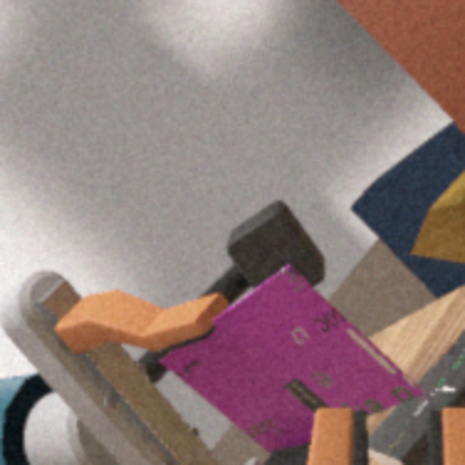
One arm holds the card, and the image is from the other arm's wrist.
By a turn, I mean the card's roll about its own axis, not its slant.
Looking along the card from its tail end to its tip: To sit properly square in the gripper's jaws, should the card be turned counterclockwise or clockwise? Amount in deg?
counterclockwise, 5.2°

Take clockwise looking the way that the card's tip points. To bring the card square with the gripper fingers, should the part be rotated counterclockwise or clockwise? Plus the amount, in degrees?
counterclockwise, 5.2°

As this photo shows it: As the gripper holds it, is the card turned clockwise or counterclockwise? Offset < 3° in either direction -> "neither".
counterclockwise

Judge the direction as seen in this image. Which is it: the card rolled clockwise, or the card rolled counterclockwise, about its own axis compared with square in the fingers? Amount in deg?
counterclockwise, 5.2°
